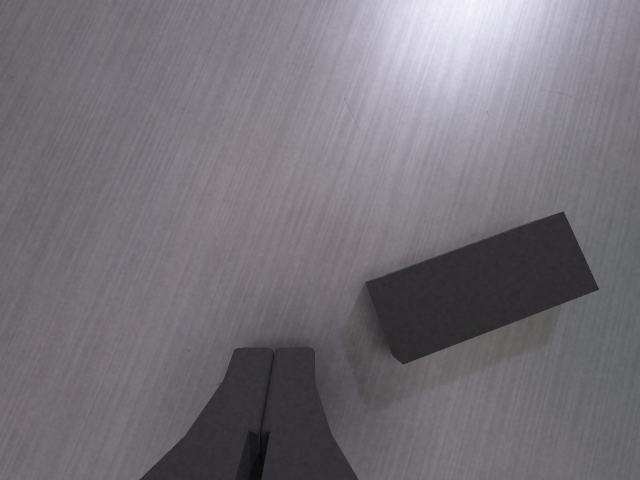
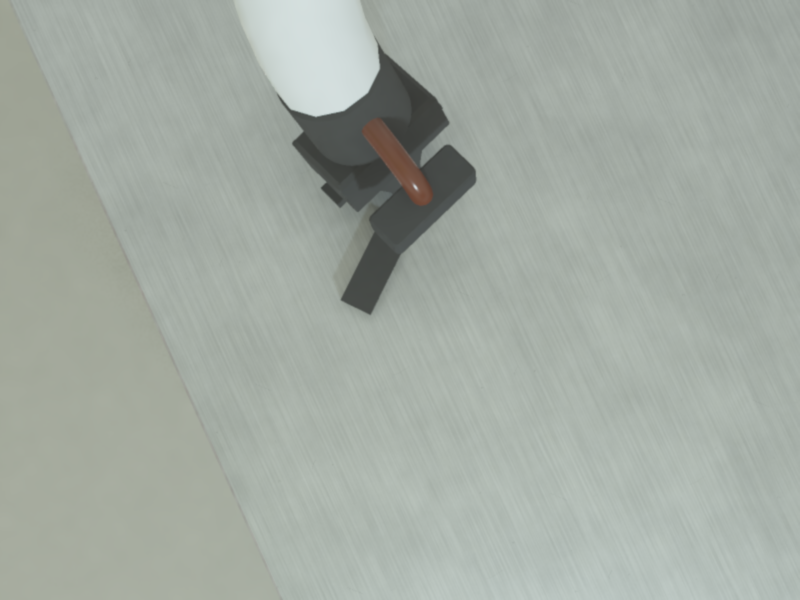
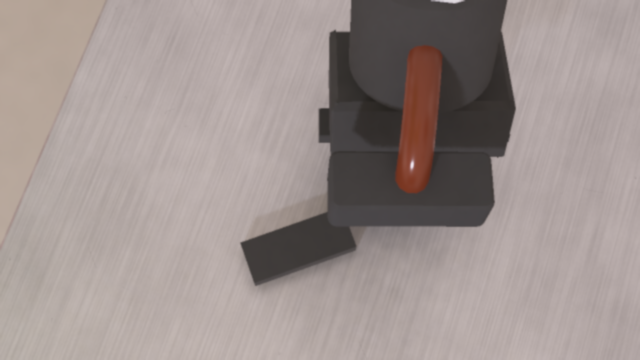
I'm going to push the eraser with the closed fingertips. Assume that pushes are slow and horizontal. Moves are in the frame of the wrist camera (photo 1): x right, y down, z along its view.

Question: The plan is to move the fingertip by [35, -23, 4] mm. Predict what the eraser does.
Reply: It slides, and turns clockwise by about 15° (seen from above).

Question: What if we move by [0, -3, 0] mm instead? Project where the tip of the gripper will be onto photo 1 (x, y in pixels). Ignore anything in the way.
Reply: [275, 364]
